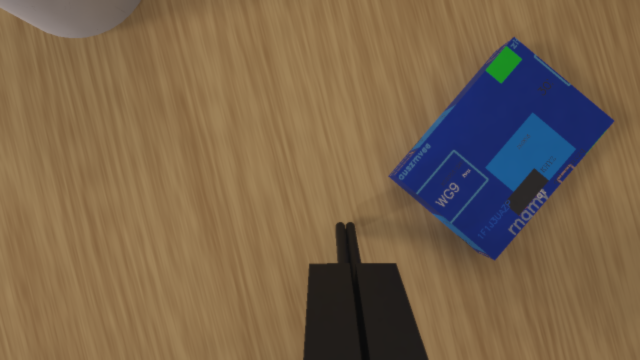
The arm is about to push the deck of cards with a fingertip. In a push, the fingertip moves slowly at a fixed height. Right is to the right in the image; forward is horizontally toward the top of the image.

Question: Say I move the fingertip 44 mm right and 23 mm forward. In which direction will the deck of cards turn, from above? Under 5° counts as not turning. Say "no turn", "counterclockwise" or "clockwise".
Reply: no turn
